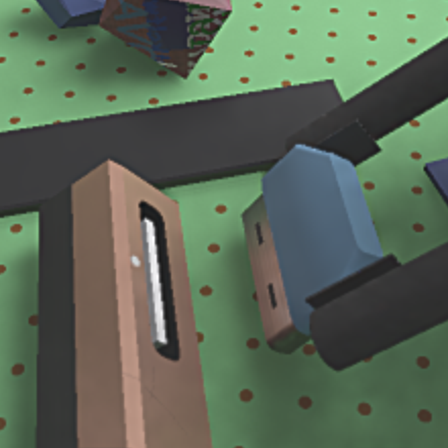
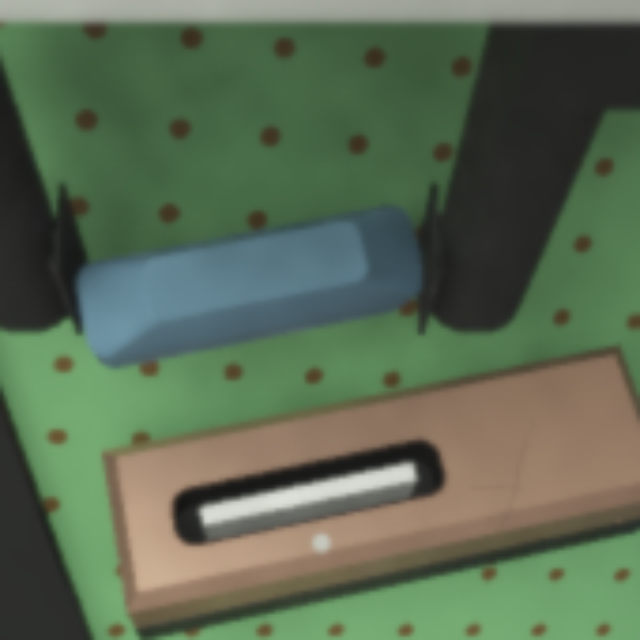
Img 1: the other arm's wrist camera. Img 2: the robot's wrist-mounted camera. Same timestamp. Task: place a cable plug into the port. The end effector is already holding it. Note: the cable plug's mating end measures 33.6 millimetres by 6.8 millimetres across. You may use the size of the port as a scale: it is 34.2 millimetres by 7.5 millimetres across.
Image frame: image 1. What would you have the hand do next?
Tilt the cable plug's rear end 9 degrees toward the bottom of the picture and 14 degrees away from the viewer, pivoting on its leading end. Move the cable plug 10.7 mm toward the top of the picture and 19.2 mm toward the viewer. Then slide it straight in.
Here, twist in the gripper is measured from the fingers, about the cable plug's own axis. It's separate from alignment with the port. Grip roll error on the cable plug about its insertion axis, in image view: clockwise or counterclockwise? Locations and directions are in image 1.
counterclockwise
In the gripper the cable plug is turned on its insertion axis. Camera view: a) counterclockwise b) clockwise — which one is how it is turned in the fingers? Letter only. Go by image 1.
a
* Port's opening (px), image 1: (158, 275)
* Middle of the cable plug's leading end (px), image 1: (265, 278)
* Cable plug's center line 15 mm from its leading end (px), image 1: (313, 238)
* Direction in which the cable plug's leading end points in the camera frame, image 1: [-0.60, 0.57, 0.56]
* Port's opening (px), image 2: (309, 491)
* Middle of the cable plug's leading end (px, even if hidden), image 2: (242, 308)
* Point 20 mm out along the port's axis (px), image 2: (313, 441)
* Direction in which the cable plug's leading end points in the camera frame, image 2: [-0.08, 0.19, 0.98]
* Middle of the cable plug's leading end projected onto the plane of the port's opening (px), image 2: (244, 339)
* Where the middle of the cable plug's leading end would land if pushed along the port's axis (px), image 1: (227, 300)
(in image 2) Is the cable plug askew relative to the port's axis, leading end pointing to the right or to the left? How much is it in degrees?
4 degrees left
